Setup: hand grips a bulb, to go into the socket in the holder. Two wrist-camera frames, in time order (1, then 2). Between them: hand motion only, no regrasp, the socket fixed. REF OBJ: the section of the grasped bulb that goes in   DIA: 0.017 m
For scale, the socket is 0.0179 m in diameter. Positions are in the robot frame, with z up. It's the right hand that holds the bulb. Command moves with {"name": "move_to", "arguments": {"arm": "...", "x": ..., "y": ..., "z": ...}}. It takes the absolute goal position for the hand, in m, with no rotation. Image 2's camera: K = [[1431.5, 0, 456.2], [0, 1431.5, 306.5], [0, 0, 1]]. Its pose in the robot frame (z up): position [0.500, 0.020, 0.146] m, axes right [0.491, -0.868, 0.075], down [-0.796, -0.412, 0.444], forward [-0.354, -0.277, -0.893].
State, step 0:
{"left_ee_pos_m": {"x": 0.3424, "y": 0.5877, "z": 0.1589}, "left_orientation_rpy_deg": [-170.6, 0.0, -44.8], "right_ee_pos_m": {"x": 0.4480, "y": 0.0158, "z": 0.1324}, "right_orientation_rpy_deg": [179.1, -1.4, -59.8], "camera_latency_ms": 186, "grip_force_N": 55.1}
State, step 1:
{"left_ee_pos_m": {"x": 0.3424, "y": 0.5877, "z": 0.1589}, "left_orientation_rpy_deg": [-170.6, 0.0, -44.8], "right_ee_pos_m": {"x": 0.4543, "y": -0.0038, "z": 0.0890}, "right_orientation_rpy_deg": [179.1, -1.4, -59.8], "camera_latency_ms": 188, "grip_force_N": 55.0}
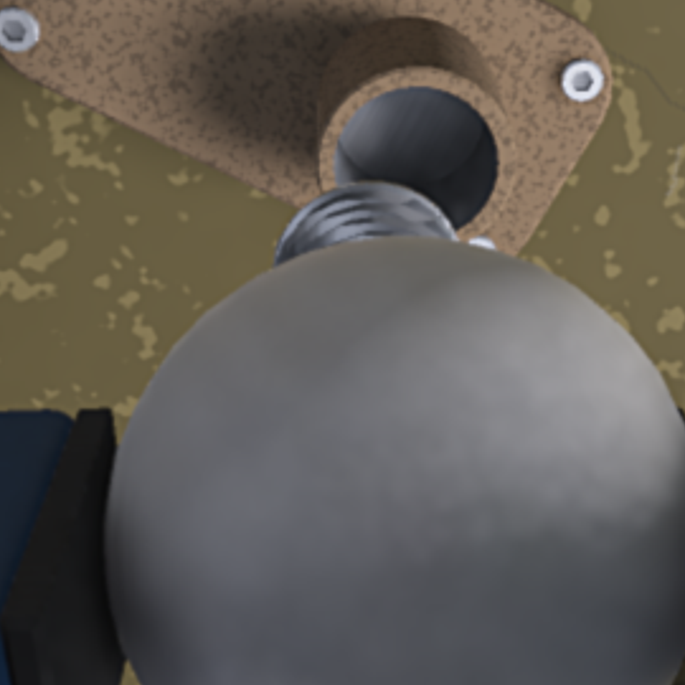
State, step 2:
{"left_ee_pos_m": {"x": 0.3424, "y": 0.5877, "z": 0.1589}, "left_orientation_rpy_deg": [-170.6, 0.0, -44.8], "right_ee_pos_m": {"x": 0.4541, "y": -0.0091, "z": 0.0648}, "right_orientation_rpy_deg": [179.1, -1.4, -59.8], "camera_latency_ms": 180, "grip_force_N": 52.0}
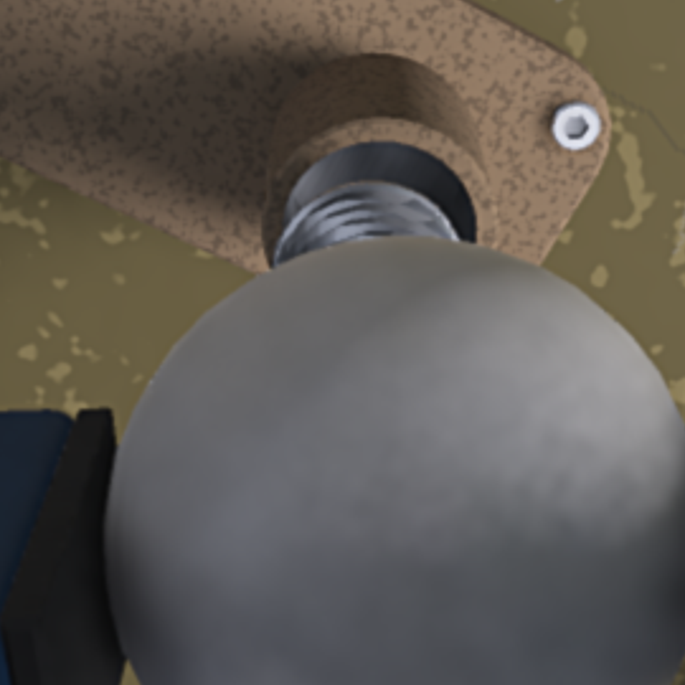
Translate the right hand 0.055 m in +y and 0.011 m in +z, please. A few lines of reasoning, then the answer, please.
Now at {"x": 0.4541, "y": -0.0091, "z": 0.0648}
Move by {"x": 0.0000, "y": 0.0550, "z": 0.0110}
x: 0.4541 + 0.0000 = 0.4541
y: -0.0091 + 0.0550 = 0.0459
z: 0.0648 + 0.0110 = 0.0758
Final answer: {"name": "move_to", "arguments": {"arm": "right", "x": 0.4541, "y": 0.0459, "z": 0.0758}}
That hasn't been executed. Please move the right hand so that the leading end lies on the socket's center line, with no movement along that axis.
{"name": "move_to", "arguments": {"arm": "right", "x": 0.4553, "y": -0.0098, "z": 0.0648}}
